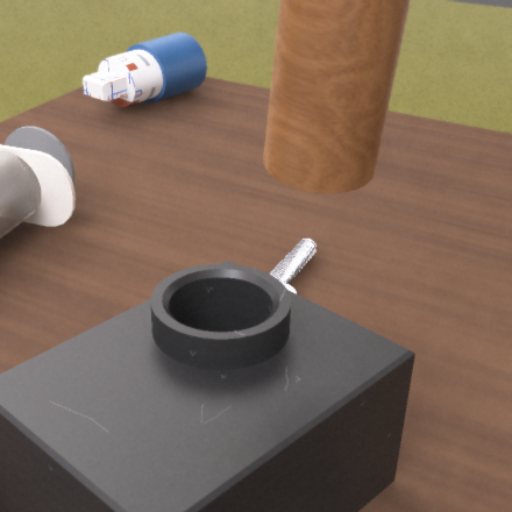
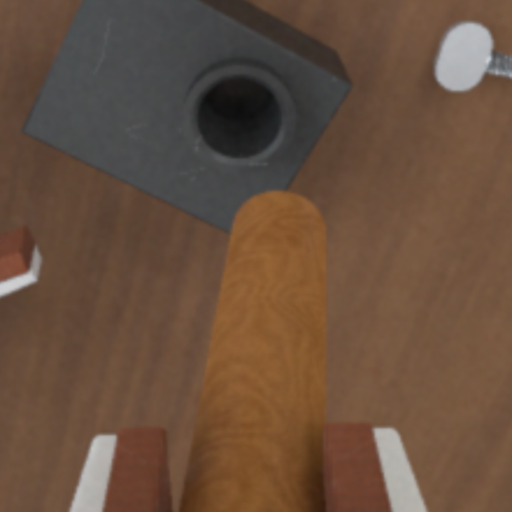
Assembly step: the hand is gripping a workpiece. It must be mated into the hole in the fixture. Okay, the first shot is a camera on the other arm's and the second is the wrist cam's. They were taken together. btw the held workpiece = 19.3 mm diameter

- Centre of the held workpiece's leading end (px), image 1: [318, 163]
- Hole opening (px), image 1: [220, 298]
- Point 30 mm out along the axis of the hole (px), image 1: [221, 146]
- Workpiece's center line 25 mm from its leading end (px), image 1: [341, 20]
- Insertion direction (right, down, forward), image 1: [0.01, 0.84, 0.55]
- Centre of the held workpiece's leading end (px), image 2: [279, 231]
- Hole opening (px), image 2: [239, 121]
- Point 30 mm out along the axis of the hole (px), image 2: [240, 172]
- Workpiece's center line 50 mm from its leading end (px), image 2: [262, 407]
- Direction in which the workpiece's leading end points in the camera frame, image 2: [0.10, -0.49, 0.87]
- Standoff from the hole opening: 25 mm
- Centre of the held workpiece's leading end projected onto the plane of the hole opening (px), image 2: [273, 181]
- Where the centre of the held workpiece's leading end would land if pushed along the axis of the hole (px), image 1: [309, 288]
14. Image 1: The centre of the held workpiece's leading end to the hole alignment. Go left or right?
Left
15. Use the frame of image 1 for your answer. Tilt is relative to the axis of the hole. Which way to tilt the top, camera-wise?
Away from the camera.
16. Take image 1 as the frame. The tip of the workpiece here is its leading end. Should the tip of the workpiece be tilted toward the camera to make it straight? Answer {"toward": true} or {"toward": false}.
{"toward": true}
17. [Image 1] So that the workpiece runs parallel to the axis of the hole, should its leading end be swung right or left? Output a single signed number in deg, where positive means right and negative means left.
3.8
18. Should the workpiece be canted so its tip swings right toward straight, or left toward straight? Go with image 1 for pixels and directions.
Right
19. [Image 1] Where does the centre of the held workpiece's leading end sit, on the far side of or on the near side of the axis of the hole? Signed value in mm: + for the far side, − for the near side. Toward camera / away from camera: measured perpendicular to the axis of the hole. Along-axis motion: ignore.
5
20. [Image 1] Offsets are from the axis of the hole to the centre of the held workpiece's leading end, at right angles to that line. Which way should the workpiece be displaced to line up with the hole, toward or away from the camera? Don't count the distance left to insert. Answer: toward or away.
toward
